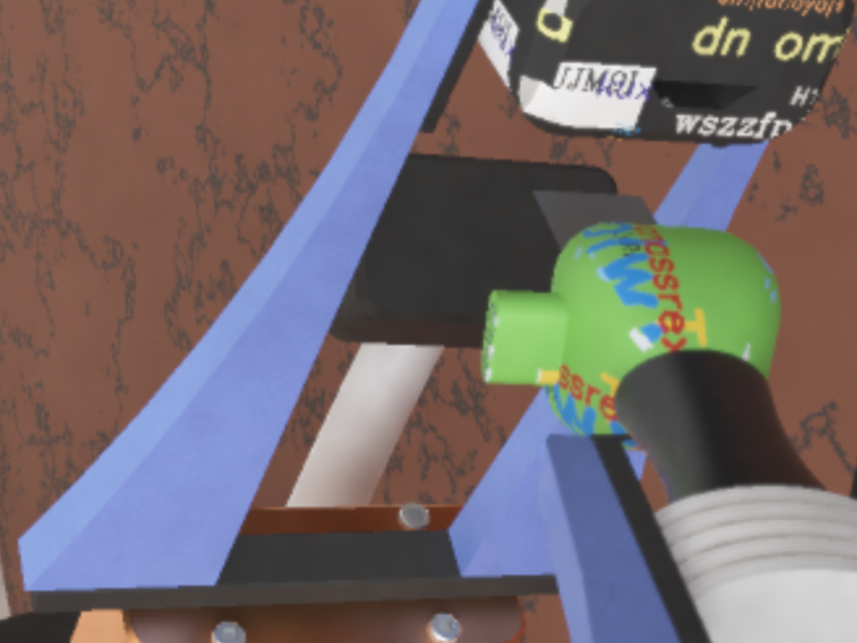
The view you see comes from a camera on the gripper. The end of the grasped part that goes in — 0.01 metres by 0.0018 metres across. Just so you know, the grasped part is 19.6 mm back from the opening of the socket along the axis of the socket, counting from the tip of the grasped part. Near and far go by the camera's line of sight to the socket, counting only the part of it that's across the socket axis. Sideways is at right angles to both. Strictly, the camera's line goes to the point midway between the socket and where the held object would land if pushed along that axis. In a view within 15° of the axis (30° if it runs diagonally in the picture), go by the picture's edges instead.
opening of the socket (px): (699, 95)
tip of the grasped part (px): (584, 201)
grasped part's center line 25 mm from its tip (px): (647, 317)
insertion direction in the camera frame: [-0.26, -0.64, 0.72]
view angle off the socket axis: 42 degrees
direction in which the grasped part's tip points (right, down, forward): [-0.07, -0.45, 0.89]
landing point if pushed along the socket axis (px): (512, 86)

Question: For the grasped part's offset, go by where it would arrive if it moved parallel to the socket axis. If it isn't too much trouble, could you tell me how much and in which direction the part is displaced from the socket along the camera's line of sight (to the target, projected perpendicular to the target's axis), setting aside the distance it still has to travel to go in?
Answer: 15.0 mm toward the camera

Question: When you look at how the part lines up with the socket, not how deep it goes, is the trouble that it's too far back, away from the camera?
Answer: No

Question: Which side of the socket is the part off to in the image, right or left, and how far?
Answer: Left, 14.4 mm

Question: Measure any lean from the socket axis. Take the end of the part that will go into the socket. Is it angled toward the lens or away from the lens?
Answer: Away from the lens

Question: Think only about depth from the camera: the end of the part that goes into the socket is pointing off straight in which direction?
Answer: Away from the camera

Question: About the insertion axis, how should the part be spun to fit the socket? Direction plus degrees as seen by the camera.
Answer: CW 6°
